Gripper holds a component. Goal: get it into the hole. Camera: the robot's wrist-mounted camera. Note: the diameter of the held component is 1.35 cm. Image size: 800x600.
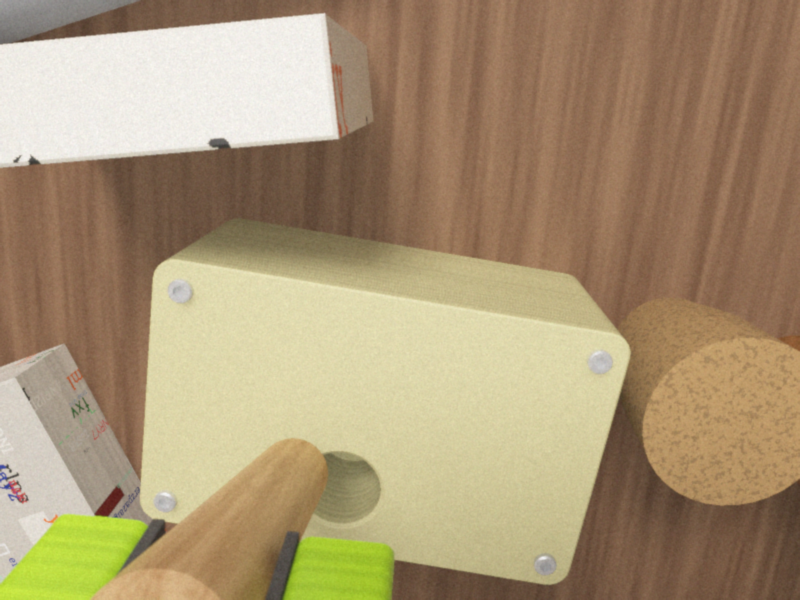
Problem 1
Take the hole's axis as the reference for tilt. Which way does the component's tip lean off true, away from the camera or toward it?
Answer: Away

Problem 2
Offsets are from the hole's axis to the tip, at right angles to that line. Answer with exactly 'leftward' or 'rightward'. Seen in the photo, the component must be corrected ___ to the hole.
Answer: rightward

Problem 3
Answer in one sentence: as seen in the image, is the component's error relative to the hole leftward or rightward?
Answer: Its error is leftward.

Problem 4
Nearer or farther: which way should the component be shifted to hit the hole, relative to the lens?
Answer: Farther

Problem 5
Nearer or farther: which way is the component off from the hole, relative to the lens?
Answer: Nearer
